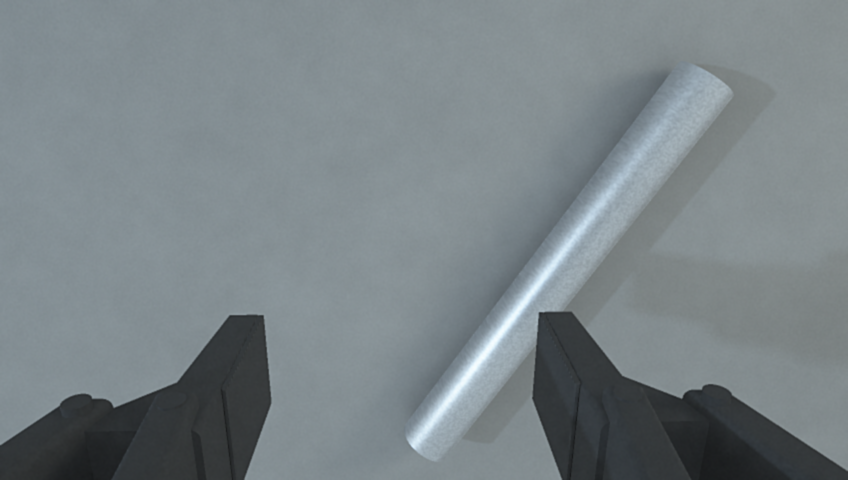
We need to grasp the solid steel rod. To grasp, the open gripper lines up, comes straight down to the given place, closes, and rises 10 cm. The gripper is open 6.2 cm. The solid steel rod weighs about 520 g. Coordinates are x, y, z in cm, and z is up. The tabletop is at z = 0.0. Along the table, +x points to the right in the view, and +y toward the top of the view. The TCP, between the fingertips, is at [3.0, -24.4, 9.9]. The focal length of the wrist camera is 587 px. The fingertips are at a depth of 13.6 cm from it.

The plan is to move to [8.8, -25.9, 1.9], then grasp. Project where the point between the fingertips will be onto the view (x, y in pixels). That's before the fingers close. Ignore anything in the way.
[556, 281]

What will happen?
It slips out of the fingers as they lift.
